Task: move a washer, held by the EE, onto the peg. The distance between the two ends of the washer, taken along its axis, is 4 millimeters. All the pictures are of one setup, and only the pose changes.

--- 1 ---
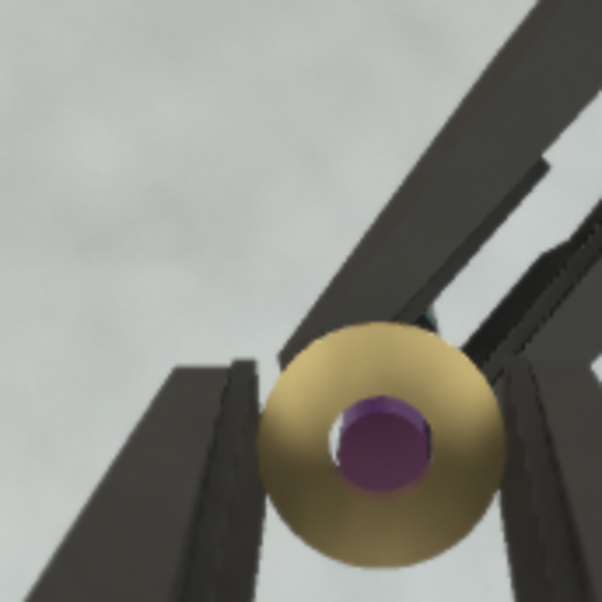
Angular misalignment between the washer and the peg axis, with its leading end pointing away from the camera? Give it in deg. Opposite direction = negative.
+7
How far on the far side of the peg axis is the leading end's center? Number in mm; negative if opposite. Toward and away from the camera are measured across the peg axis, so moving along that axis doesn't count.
-3.2
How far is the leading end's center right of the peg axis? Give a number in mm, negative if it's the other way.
-0.1
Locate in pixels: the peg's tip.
(382, 456)

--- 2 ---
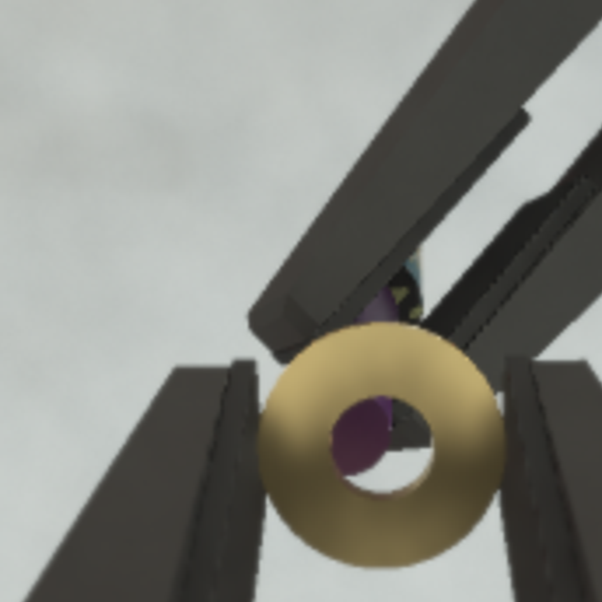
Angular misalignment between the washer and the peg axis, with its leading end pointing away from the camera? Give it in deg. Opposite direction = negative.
+12
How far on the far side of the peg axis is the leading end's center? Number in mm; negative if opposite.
-0.6
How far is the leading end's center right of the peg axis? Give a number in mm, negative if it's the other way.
+3.6
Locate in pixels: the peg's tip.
(343, 432)

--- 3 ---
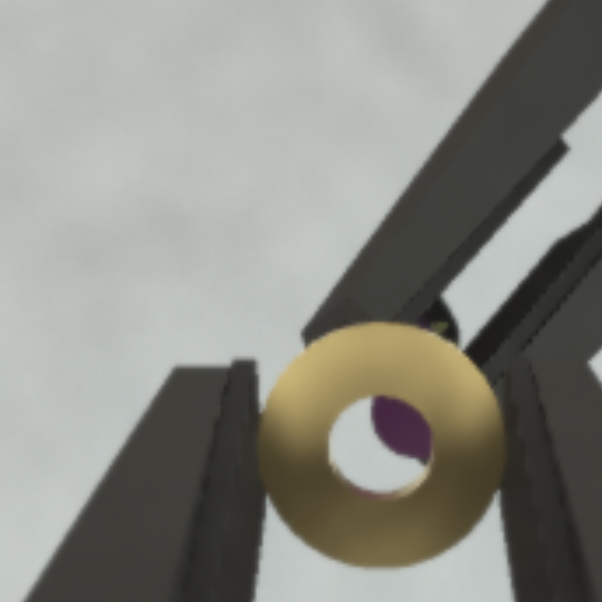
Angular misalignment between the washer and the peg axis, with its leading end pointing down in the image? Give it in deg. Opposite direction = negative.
+4
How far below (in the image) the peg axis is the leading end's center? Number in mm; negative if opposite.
+1.1
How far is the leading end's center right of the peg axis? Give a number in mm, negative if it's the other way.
-3.6
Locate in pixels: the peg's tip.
(416, 414)

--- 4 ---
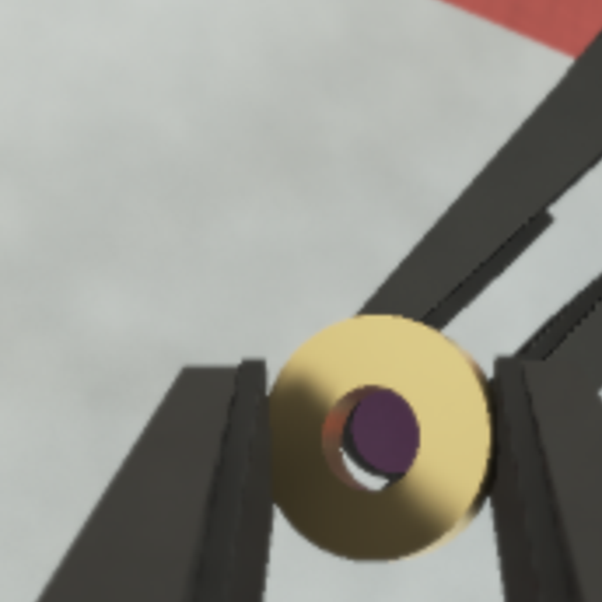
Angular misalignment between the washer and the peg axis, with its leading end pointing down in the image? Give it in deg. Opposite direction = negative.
+5
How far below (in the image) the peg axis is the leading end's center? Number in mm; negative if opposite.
+1.0
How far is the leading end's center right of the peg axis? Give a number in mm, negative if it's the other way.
-0.9
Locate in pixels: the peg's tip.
(397, 428)

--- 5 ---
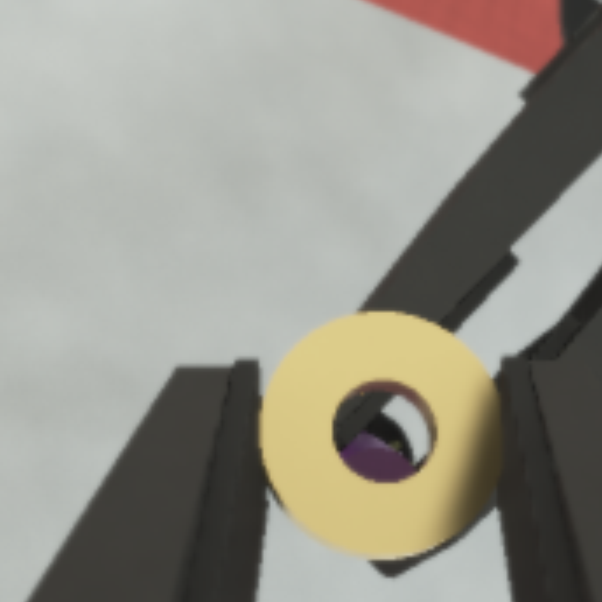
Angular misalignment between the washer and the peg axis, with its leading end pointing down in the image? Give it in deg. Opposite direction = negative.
+14
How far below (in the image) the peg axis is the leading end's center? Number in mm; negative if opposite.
-5.5
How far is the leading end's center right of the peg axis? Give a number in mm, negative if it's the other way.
-0.3
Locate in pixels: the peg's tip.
(376, 493)

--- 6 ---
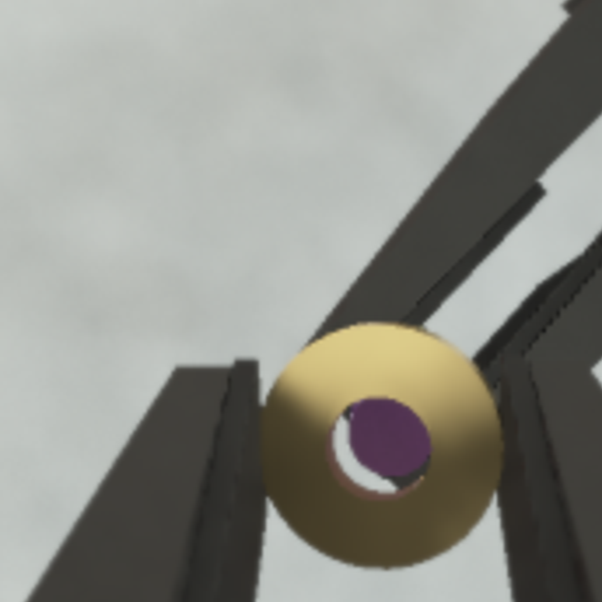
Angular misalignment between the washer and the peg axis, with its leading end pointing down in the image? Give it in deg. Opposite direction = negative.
-1
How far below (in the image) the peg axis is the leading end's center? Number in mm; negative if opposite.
-1.1
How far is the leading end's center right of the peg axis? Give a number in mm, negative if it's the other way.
-0.7
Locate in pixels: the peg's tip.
(391, 433)
